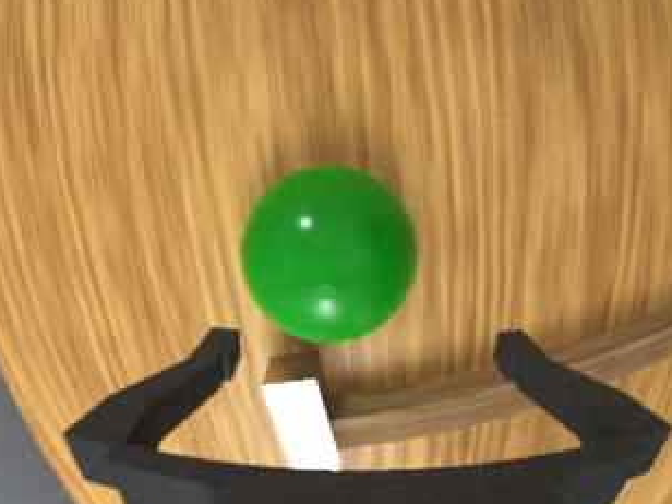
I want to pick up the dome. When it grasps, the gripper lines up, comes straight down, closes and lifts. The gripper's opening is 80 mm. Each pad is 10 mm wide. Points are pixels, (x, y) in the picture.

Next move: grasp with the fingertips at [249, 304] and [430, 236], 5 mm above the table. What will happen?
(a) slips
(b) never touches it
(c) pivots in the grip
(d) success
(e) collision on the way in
d
